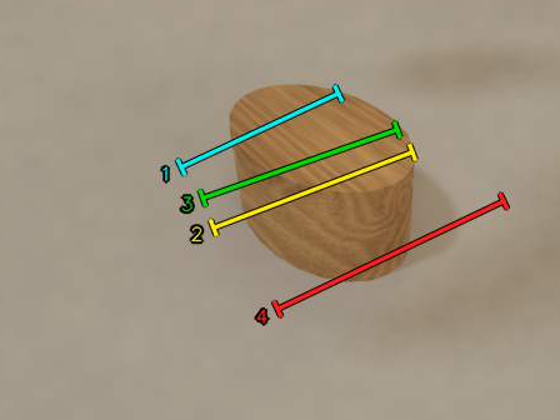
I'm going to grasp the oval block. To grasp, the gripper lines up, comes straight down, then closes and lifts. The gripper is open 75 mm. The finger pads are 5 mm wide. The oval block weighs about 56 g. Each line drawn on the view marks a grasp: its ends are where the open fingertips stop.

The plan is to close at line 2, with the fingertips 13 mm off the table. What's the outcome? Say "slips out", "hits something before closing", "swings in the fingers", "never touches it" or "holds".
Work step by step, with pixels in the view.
Open fingertips: [213, 227] and [412, 152]
Way in: clear.
The fingers overlap it by 20 mm from their tips.
Width at the pads: 47 mm
Once gripped, the pads press on it head-on.
Weight: about 56 g
Center of mass: [319, 172], 3 mm horizontally from the middle of where it's gripped
The pads can hold that.
Answer: holds
